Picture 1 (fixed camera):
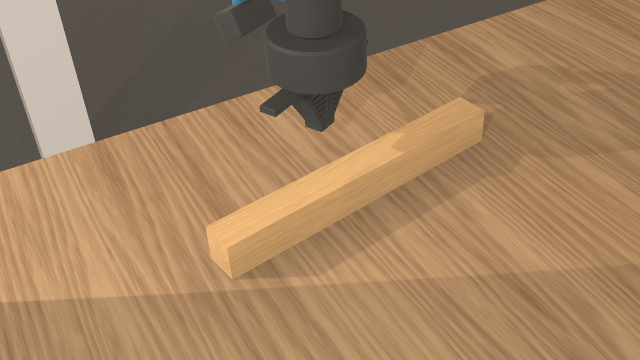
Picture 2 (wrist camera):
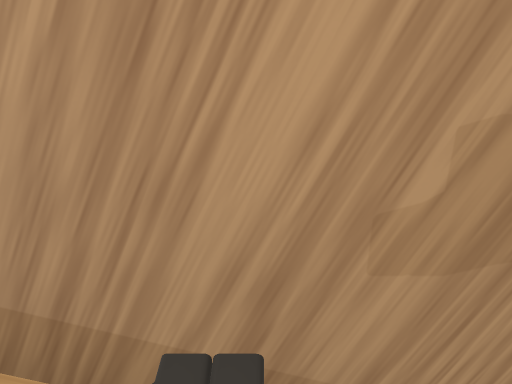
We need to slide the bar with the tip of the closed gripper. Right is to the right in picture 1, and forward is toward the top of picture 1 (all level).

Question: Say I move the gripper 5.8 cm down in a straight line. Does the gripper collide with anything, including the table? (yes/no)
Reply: yes
